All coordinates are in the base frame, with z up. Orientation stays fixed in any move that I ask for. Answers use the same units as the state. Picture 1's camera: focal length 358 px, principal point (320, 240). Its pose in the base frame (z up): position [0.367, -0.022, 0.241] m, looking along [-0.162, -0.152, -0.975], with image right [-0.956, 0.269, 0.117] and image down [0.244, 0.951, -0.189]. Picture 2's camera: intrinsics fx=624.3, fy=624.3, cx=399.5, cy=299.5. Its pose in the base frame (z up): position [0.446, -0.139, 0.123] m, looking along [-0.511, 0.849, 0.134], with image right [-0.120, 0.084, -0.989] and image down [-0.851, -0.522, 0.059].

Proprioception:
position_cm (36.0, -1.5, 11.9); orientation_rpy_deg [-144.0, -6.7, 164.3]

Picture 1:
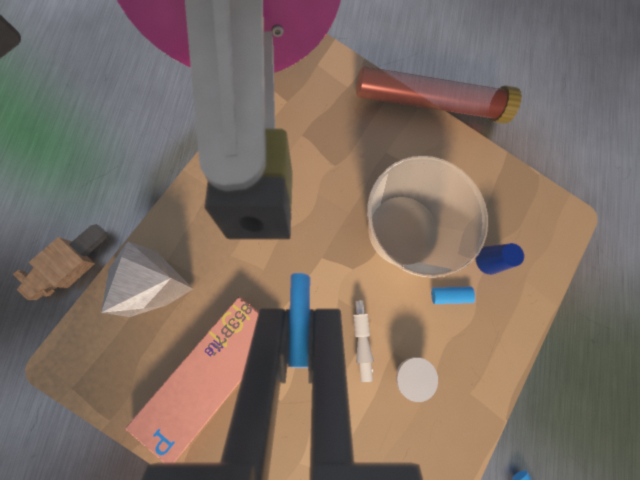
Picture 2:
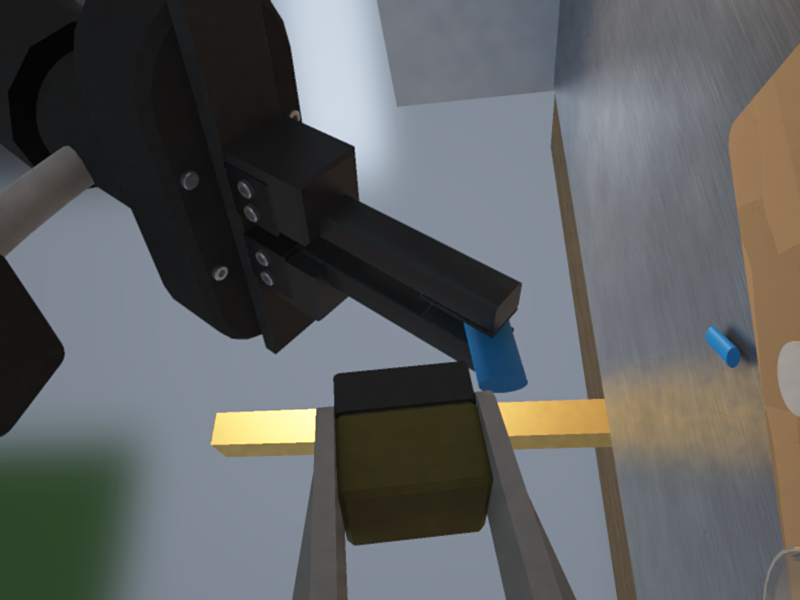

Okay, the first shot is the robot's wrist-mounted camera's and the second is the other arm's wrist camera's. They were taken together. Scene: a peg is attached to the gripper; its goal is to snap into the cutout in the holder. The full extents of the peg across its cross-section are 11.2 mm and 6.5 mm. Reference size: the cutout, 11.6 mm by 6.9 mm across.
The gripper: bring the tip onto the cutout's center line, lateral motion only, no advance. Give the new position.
(37.4, -2.3, 14.0)
